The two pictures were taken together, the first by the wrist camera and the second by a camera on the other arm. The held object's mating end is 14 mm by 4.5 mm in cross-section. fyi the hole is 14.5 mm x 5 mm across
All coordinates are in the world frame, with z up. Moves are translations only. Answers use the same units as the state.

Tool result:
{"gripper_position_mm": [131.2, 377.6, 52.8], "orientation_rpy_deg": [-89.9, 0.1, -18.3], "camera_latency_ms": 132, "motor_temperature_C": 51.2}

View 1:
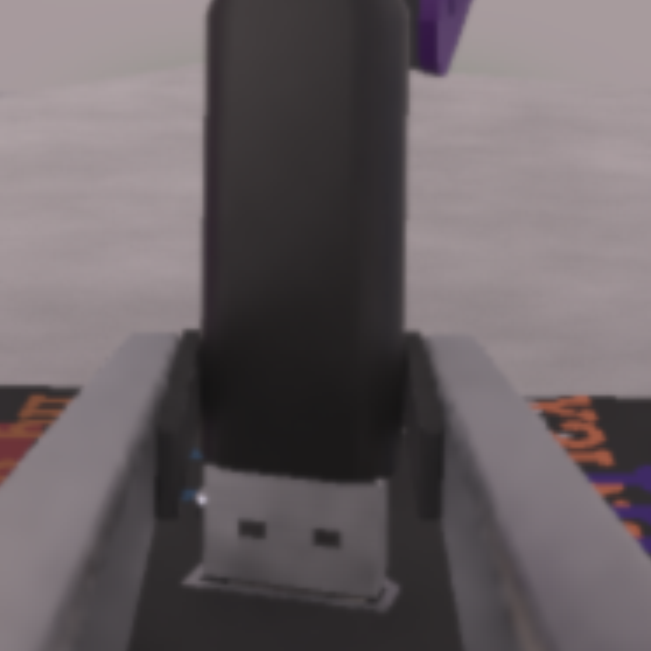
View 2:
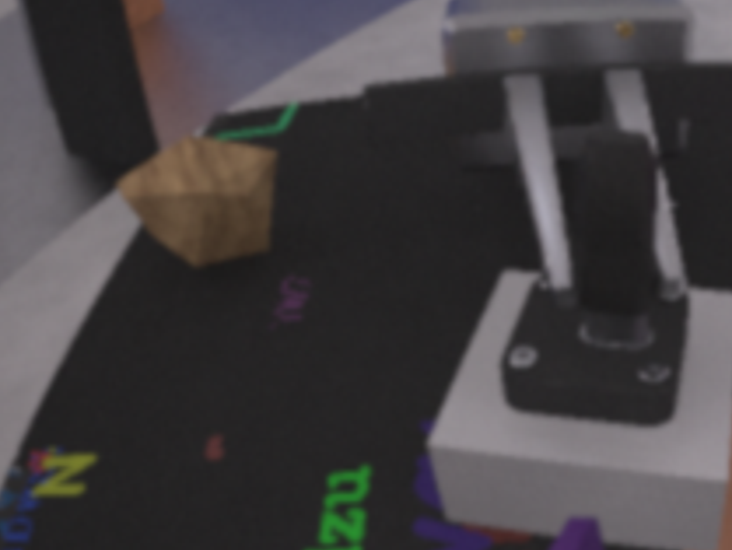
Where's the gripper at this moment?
[131.2, 377.6, 52.8]
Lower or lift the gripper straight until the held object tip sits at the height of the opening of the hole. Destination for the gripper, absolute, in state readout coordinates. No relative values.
[131.2, 377.6, 52.6]
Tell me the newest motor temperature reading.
51.2 C
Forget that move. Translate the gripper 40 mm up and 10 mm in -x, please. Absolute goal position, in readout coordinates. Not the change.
[121.2, 377.6, 92.8]
